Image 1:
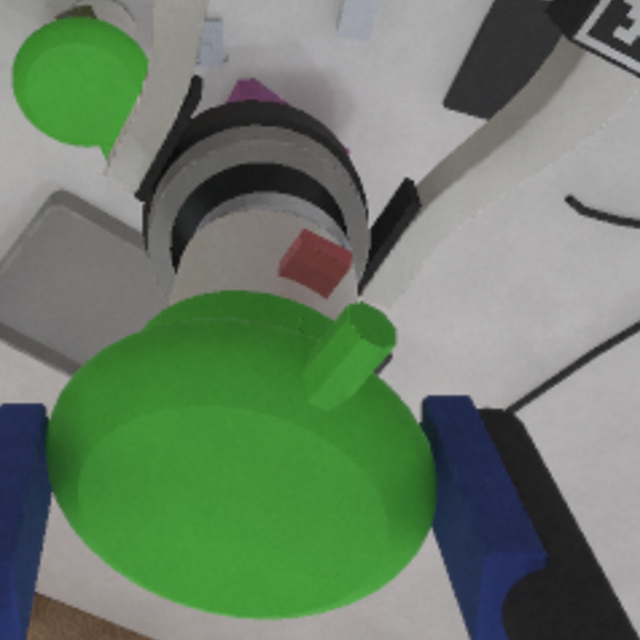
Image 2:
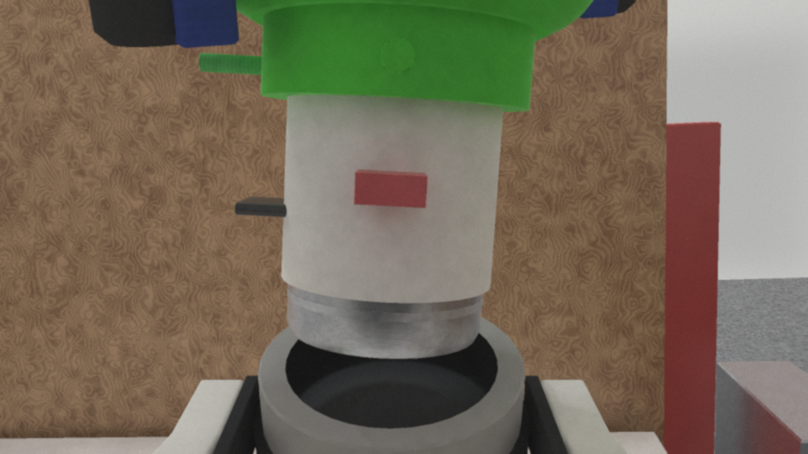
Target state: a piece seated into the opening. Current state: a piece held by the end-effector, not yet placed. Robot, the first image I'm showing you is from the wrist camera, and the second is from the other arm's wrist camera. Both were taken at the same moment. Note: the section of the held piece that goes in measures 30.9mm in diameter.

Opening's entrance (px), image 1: (258, 245)
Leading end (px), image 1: (271, 255)
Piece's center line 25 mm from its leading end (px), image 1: (257, 343)
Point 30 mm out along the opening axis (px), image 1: (271, 317)
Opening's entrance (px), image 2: (391, 359)
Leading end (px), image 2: (383, 329)
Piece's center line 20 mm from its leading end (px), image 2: (390, 206)
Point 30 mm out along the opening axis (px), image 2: (390, 191)
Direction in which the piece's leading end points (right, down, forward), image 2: [-0.05, 0.99, 0.13]
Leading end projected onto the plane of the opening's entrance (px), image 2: (383, 365)
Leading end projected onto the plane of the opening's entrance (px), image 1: (268, 241)
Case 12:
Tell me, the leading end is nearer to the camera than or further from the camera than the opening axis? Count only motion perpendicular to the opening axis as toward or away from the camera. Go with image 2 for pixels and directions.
Nearer
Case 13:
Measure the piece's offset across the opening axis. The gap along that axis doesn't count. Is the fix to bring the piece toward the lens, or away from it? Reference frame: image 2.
Away from the lens, 1.6 mm.
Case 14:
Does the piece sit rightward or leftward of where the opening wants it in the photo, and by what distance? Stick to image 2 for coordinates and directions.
Leftward, 1.3 mm
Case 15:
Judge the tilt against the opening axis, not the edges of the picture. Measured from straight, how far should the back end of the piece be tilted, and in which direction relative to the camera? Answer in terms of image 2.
16°, toward the camera
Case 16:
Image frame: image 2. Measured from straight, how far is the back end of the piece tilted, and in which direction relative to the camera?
16°, away from the camera
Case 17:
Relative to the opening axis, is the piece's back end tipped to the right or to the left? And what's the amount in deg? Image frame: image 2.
3 deg right
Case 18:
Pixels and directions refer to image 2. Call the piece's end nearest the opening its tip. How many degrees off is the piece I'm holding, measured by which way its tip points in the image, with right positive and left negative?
-3°
